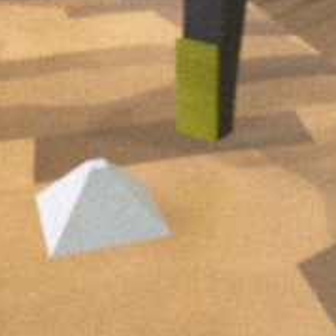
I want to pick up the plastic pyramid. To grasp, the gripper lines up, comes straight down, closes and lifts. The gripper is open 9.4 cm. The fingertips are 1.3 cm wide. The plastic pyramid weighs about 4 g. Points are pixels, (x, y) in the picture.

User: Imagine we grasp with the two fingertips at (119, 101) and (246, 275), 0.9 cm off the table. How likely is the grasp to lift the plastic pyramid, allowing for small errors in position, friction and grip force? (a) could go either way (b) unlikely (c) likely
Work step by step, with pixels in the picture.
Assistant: Way in: clear.
Between the pads: nothing. They close 0.5 cm to the side of it.
Answer: b
